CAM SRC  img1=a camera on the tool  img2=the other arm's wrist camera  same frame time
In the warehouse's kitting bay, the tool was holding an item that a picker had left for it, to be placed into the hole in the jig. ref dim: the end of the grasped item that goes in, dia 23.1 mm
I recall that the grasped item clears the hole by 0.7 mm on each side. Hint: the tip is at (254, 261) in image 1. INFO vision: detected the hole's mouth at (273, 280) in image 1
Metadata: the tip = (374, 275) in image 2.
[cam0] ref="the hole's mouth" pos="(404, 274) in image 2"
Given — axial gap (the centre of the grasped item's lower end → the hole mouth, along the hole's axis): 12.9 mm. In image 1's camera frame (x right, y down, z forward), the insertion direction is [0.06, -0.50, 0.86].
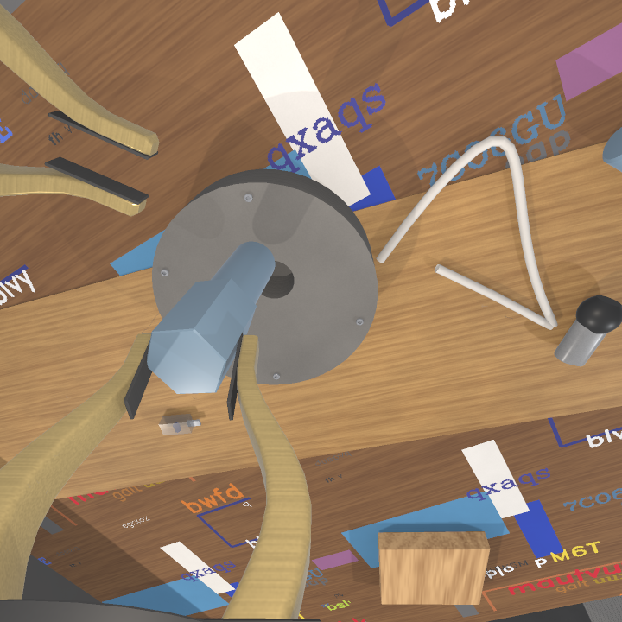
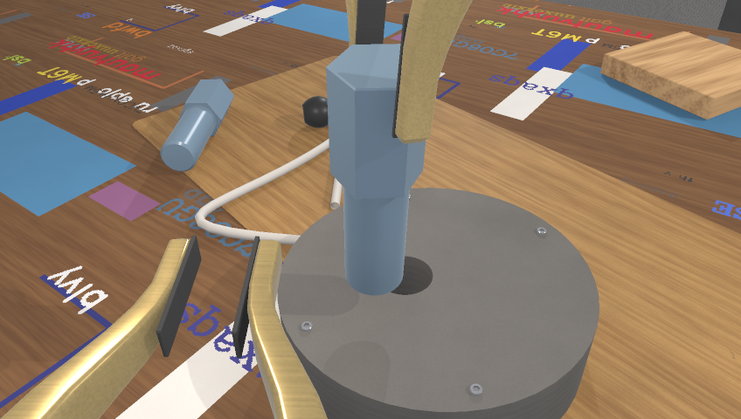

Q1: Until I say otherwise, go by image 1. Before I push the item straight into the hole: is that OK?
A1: No. Swing the item's rear end 6 deg right, pivoting on its tip. Shift the item 13 mm right and 14 mm farther from the camera. Then push it straight in.
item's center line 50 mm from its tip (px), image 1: (224, 305)
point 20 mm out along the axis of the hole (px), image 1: (268, 296)
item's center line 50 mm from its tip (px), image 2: (376, 178)
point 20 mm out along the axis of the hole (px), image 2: (404, 238)
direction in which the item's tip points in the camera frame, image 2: [-0.01, 0.74, 0.67]
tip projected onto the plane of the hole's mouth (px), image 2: (374, 298)
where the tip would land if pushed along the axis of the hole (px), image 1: (258, 251)
